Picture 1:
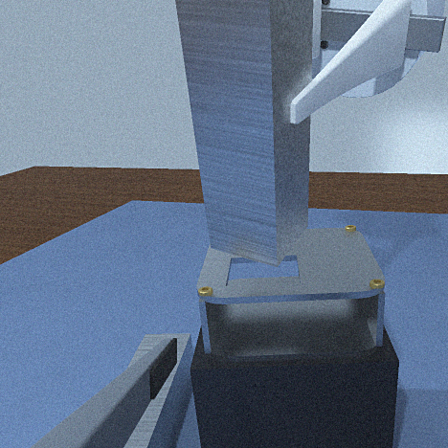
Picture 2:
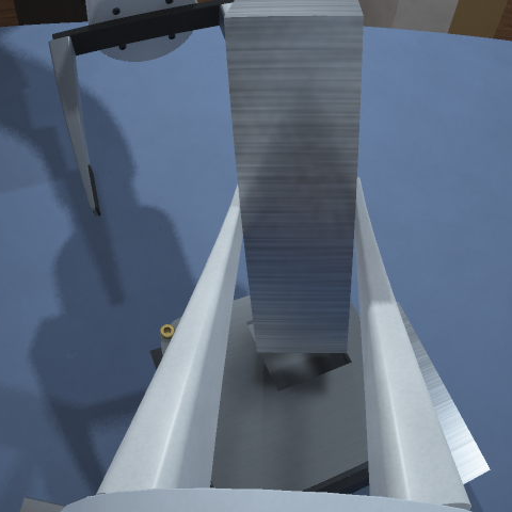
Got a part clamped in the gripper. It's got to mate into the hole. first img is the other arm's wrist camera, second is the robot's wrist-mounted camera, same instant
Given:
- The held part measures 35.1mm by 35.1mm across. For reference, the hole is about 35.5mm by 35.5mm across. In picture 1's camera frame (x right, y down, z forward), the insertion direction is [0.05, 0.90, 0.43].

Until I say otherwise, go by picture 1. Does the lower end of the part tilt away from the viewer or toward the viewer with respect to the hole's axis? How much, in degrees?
away, 17 deg

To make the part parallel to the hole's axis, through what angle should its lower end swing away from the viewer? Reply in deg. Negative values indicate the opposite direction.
-17

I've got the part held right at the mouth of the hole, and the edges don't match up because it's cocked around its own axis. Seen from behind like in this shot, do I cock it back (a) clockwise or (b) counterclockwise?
b

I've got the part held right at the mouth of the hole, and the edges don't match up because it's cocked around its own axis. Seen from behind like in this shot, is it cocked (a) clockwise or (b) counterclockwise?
a

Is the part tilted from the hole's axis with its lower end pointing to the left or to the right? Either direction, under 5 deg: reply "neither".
neither

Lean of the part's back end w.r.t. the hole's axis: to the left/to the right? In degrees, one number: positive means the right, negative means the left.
0

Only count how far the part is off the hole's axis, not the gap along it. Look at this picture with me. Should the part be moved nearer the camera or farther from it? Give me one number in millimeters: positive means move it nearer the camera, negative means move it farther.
-2 mm

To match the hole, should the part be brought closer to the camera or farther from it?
Farther

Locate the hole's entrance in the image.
[263, 269]

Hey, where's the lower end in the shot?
[260, 236]

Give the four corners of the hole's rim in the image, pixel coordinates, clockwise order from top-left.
[230, 258], [296, 255], [300, 282], [225, 286]

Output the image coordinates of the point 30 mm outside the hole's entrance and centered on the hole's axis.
[260, 212]

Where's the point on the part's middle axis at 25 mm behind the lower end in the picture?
[257, 192]

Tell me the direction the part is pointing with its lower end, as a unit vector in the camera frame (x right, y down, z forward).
[0.03, 0.74, 0.67]

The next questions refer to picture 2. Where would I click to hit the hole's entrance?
[298, 342]

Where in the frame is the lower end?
[302, 320]

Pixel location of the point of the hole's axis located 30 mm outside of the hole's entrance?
[307, 311]

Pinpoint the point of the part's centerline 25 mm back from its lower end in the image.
[301, 276]

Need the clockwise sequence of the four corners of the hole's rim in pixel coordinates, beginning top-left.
[246, 322], [316, 297], [351, 362], [278, 391]

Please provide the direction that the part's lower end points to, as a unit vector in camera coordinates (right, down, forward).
[0.01, 0.83, 0.56]

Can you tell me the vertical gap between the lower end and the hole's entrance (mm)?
18 mm

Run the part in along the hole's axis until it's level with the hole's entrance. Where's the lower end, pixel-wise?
[297, 338]

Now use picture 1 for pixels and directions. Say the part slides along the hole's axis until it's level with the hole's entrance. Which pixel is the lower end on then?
[262, 271]
